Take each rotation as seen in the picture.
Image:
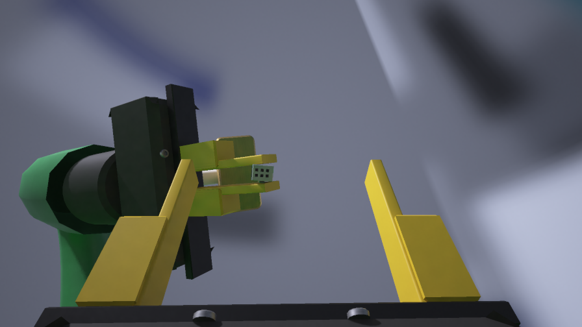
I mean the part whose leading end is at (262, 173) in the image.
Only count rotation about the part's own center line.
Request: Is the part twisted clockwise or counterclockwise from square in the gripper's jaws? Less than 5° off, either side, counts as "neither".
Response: clockwise
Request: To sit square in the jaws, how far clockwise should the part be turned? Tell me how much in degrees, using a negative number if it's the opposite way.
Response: -10
